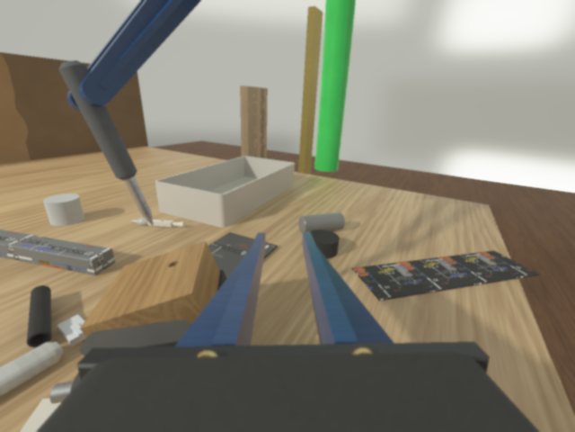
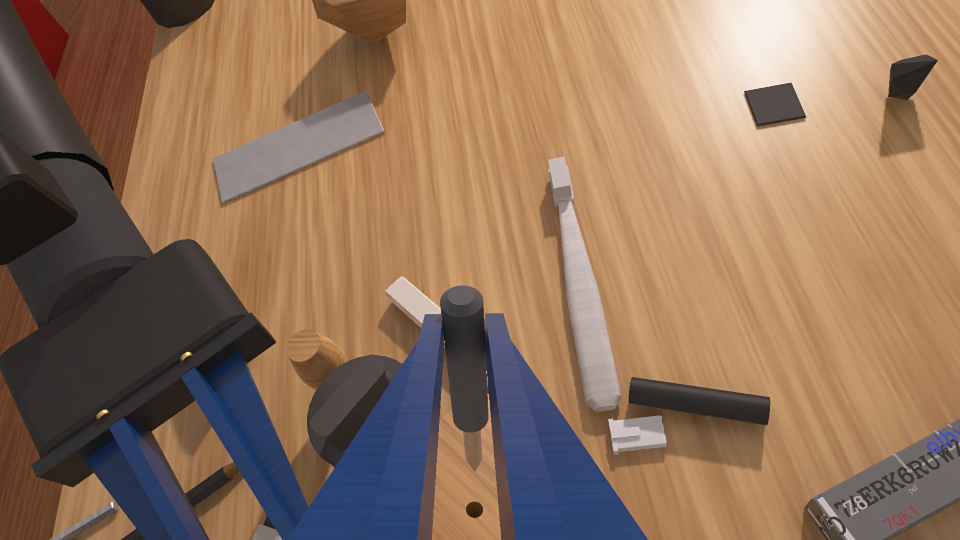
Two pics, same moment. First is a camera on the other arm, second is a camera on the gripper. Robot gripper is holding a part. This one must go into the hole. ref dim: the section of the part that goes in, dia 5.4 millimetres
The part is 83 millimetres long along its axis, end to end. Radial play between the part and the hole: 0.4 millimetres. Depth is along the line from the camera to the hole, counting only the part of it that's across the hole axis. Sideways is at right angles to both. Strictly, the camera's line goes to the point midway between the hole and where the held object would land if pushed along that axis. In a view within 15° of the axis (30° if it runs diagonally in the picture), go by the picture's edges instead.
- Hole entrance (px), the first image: (173, 263)
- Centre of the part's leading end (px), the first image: (152, 225)
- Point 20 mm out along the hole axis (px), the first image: (158, 236)
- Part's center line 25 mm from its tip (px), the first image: (132, 184)
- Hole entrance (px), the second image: (474, 509)
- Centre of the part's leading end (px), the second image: (474, 470)
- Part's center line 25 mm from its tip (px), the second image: (471, 427)
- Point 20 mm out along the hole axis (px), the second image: (474, 481)
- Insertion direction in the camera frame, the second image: [0.00, 0.71, 0.70]
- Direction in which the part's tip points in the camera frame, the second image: [0.04, 0.71, 0.70]
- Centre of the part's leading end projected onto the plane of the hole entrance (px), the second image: (474, 509)
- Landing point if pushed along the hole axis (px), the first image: (173, 263)
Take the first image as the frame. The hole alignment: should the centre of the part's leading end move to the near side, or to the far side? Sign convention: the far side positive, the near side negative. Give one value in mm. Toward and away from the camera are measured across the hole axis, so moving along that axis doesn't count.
0
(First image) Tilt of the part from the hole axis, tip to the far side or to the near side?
Far side
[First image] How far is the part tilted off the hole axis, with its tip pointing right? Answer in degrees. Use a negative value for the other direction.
-1
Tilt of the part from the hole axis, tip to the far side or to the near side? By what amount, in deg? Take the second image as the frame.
0°
